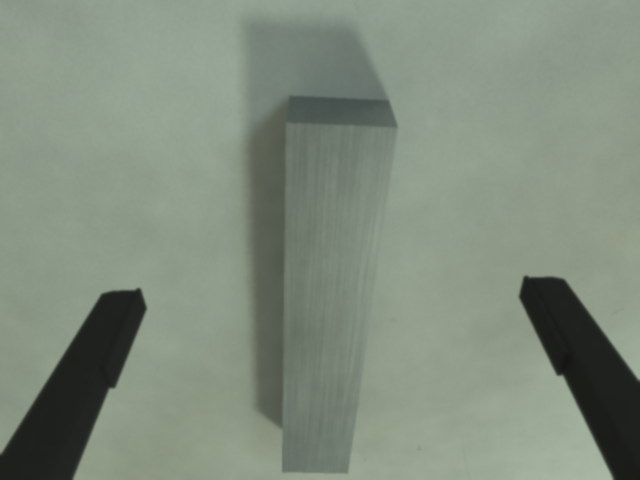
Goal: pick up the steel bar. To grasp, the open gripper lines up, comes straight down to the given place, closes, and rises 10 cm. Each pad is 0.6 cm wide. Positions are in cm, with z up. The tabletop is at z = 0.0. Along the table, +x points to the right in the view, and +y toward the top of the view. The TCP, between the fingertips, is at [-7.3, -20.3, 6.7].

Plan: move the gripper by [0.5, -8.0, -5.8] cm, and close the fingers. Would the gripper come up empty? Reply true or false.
false
